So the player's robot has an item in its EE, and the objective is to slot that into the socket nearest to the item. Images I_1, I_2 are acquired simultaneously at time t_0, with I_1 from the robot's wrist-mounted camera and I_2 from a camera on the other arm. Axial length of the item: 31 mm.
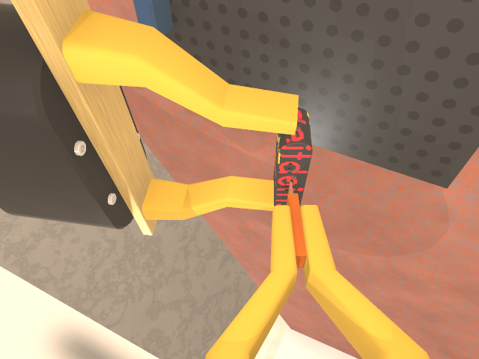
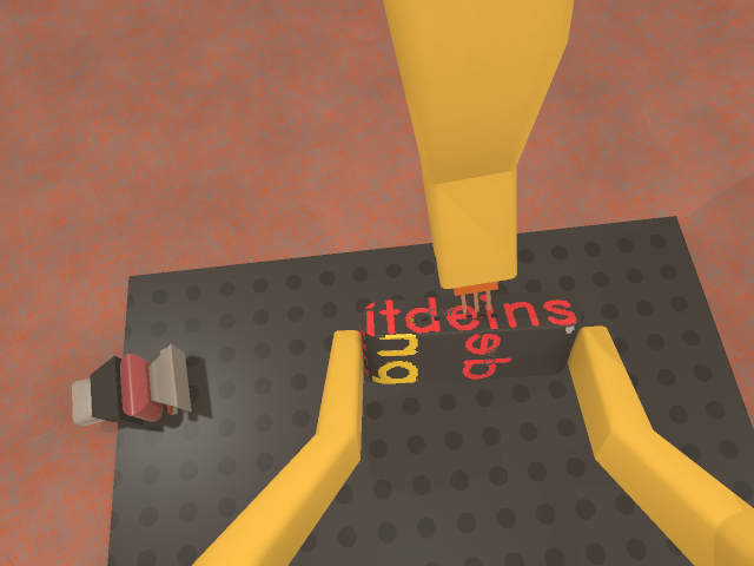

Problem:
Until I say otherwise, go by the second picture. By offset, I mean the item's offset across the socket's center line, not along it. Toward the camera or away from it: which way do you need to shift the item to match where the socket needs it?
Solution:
Toward
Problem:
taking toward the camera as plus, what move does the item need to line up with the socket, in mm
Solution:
+0.7 mm
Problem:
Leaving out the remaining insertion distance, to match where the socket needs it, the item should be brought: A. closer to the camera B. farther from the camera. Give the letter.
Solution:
A
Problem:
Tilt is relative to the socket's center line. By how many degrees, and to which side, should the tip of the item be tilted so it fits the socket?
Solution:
8° to the left
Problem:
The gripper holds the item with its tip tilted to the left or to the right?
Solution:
The tip is tilted to the right.
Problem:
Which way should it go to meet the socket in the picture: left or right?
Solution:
Right
